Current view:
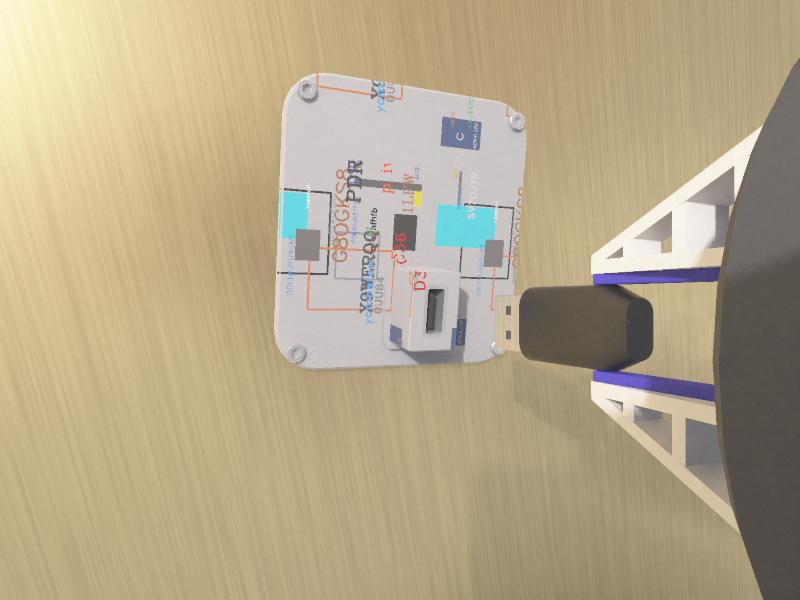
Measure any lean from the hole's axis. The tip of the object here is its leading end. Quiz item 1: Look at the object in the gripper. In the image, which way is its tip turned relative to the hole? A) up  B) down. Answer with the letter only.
B
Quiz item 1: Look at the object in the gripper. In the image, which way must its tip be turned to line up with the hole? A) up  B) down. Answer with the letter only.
A
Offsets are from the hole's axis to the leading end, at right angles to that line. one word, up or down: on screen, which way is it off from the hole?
up
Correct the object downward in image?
Yes
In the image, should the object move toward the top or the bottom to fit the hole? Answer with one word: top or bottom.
bottom
